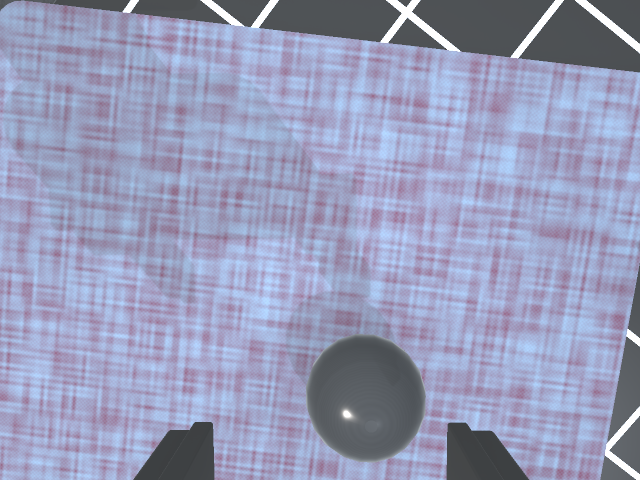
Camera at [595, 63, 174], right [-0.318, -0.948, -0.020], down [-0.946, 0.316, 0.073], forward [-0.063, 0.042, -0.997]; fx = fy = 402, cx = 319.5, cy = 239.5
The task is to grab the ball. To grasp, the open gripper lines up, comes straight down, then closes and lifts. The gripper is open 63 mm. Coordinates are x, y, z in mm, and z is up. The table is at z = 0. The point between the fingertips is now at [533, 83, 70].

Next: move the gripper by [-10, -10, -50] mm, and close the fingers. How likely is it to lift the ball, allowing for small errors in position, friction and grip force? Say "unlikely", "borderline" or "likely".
likely
